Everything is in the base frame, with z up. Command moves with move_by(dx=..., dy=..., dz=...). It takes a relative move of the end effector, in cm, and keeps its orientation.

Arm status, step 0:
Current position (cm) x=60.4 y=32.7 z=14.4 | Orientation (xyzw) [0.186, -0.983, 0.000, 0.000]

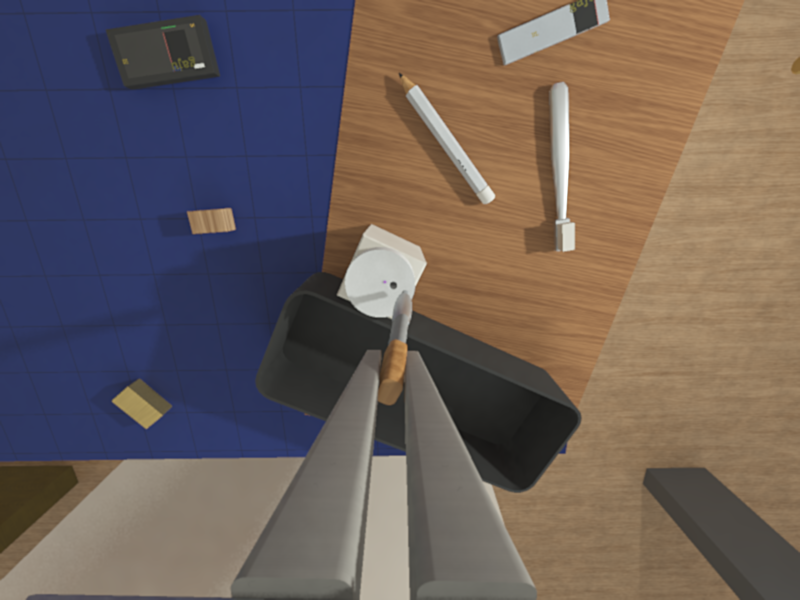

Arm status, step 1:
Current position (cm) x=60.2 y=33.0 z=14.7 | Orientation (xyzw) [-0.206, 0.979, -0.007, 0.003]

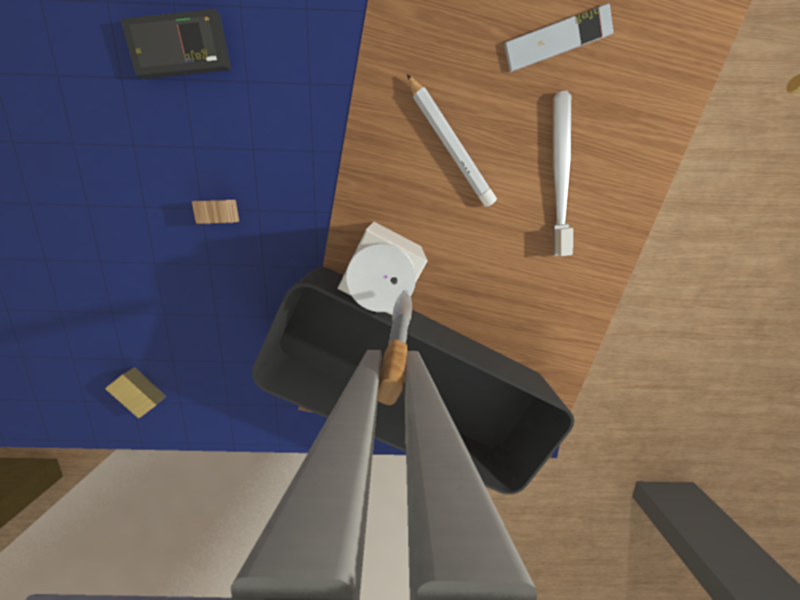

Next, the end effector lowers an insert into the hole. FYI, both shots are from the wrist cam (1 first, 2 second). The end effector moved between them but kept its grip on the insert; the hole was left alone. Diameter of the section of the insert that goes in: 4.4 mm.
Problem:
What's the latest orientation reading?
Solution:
[-0.206, 0.979, -0.007, 0.003]
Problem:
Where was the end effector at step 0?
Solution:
x=60.4 y=32.7 z=14.4
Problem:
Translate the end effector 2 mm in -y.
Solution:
move_by(dx=0.0, dy=-0.2, dz=0.0)
